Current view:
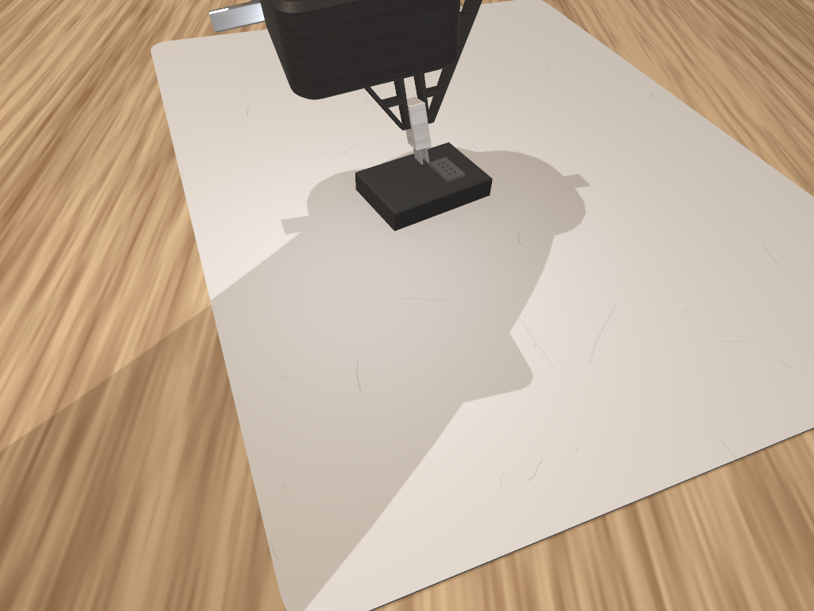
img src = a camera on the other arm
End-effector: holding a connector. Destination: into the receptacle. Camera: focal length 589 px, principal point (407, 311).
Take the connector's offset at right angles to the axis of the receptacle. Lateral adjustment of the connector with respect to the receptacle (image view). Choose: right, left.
Right
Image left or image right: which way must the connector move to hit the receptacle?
Image right
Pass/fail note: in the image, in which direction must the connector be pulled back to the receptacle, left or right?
Right
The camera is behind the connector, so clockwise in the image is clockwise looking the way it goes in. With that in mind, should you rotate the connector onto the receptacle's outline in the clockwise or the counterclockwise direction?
Rotate it in the counterclockwise direction.
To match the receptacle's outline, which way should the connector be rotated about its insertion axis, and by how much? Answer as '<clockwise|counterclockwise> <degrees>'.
counterclockwise 14
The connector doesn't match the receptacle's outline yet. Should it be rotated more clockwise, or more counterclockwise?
It should be rotated more counterclockwise.
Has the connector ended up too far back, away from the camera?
No
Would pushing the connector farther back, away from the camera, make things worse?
No
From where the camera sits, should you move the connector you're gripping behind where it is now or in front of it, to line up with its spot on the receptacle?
Behind
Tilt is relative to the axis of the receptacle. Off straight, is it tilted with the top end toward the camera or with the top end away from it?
Top away
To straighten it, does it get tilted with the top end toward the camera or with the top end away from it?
Top toward
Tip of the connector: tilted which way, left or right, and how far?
13° to the right
